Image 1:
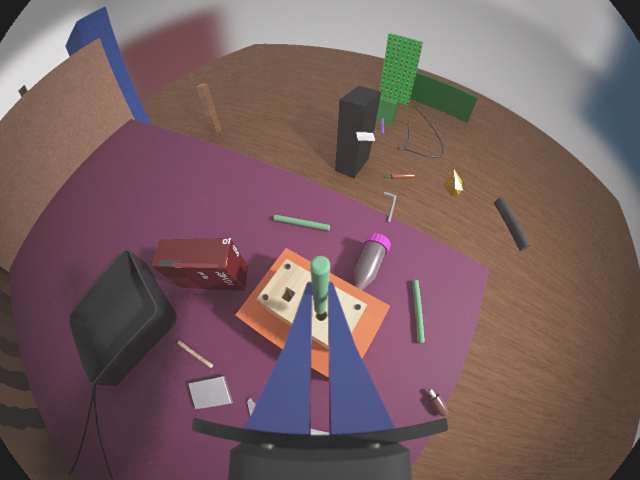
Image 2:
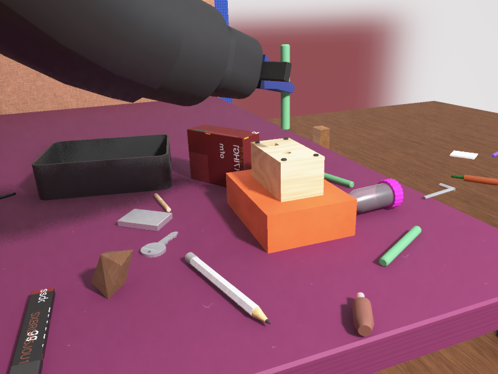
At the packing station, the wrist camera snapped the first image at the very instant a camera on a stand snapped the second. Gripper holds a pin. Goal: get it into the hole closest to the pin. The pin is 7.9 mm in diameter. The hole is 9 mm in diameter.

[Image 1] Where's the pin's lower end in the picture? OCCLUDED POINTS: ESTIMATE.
[320, 308]
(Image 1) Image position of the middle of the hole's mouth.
[320, 315]
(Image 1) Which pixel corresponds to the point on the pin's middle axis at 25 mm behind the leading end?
[320, 298]
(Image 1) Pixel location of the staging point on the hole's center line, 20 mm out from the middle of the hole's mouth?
[321, 309]
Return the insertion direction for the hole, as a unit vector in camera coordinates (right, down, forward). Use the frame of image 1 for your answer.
[0.00, 0.50, 0.86]
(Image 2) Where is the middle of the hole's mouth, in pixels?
[285, 152]
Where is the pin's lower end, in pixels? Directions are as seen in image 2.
[285, 129]
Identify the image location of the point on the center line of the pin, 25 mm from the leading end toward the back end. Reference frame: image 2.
[285, 101]
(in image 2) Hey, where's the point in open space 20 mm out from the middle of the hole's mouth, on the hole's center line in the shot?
[285, 131]
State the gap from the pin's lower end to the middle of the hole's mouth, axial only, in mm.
21.4
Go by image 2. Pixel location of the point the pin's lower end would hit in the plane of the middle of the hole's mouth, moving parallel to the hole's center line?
[285, 152]
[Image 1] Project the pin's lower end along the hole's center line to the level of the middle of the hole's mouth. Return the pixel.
[320, 315]
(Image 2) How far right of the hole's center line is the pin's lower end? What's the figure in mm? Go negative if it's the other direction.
-0.7
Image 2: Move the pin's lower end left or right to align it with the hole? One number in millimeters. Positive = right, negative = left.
0.7
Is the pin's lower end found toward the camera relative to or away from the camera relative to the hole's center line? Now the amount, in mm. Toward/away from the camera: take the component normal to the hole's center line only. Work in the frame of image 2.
0.3 mm away
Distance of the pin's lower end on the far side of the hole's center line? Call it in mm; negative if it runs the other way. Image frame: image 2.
0.3
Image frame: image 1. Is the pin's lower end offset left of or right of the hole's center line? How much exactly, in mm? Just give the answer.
0.7 mm left
